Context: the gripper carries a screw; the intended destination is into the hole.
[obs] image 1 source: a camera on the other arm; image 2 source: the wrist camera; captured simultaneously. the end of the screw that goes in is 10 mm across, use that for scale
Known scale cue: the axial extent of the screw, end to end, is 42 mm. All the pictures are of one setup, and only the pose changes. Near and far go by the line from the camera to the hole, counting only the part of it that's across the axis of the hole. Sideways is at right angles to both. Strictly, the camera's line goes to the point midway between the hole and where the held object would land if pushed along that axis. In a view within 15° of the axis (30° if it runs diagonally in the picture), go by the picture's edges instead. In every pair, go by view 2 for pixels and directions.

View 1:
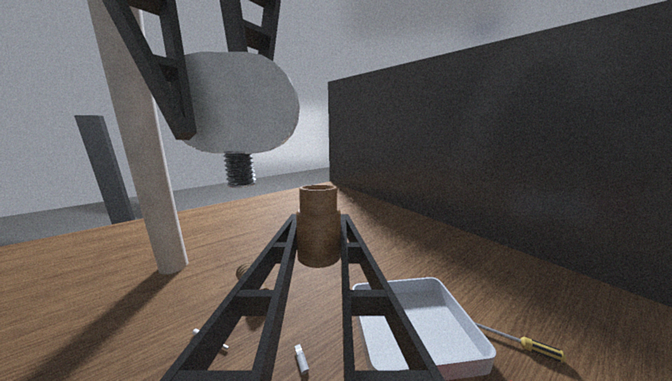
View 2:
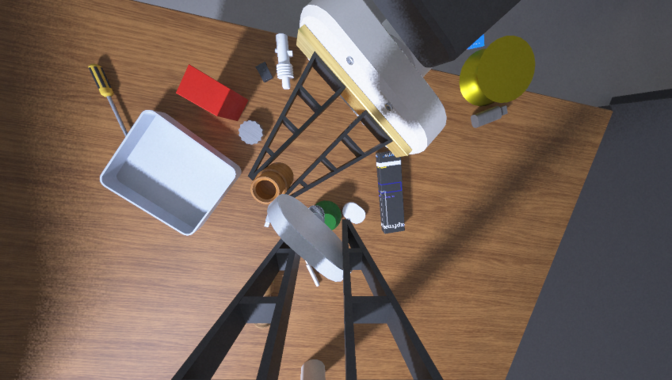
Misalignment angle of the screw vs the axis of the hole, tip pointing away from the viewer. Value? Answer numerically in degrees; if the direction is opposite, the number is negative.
5

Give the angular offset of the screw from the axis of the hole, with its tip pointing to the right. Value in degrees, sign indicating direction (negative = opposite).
-1
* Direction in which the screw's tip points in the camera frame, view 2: [-0.06, -0.24, 0.97]

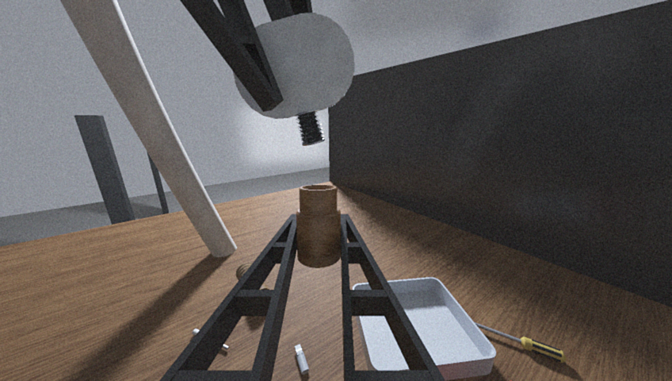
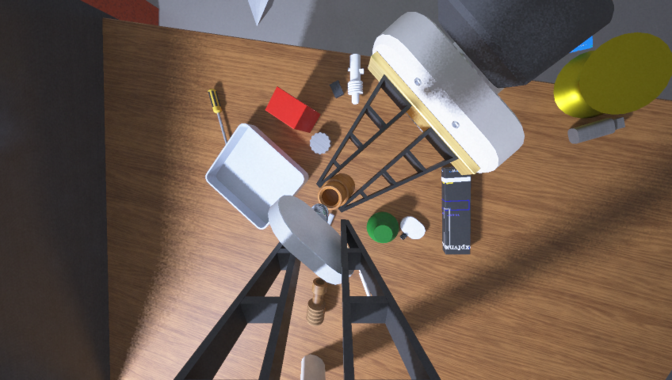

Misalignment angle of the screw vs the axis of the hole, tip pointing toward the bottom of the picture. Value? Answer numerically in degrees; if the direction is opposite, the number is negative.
-2

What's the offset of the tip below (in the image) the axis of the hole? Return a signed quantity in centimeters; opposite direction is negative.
0.23

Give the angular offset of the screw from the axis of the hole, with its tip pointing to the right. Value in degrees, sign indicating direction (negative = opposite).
-16
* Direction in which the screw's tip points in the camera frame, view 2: [0.01, -0.31, 0.95]

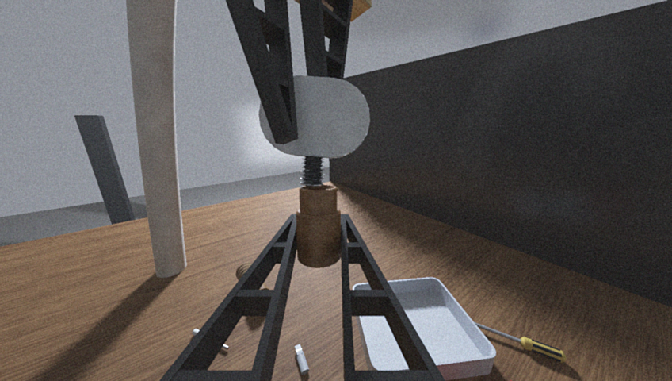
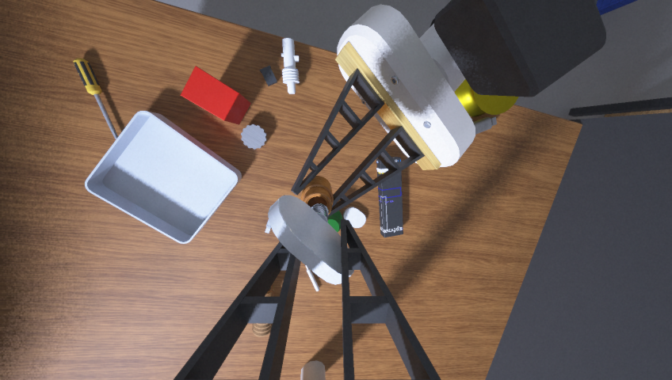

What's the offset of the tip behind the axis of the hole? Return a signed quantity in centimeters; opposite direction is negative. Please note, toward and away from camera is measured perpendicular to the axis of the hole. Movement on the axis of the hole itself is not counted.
0.25

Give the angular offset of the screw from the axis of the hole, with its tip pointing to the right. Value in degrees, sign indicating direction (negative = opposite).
5
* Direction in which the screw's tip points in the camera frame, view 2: [0.01, -0.31, 0.95]

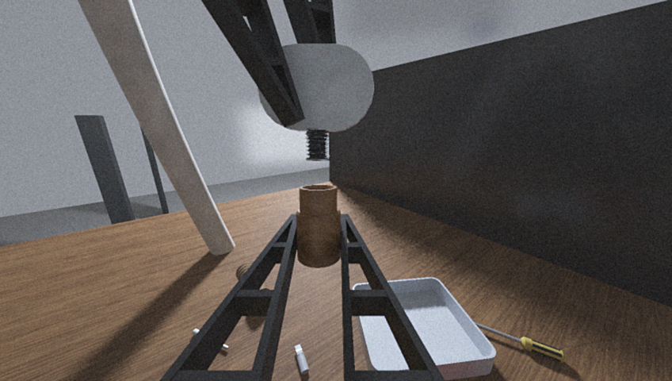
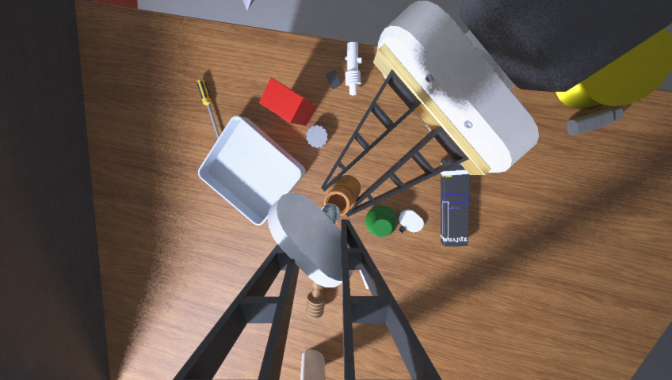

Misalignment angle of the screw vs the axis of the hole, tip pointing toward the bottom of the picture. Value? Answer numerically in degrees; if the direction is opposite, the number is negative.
0

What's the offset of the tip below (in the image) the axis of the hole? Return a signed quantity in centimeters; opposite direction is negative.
0.04

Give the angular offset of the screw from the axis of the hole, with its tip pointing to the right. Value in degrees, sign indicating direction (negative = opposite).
0
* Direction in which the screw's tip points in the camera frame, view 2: [0.25, -0.31, 0.92]

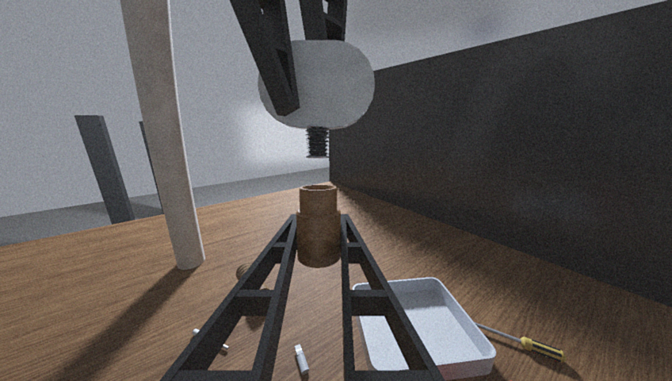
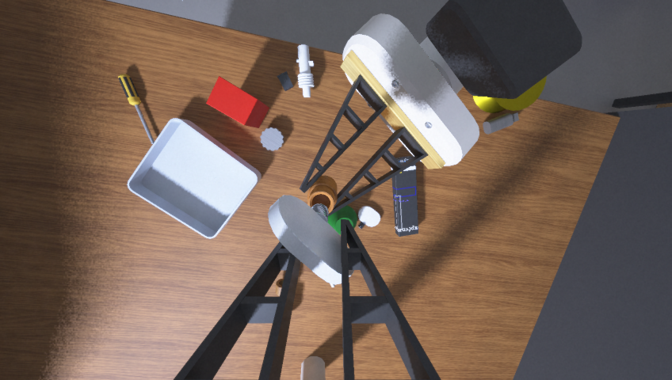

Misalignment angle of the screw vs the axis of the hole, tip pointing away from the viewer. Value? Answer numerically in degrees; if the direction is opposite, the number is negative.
0

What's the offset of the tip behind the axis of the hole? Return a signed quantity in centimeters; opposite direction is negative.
0.00

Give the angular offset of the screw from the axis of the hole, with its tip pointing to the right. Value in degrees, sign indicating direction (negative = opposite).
0
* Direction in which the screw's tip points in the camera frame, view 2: [0.01, -0.31, 0.95]
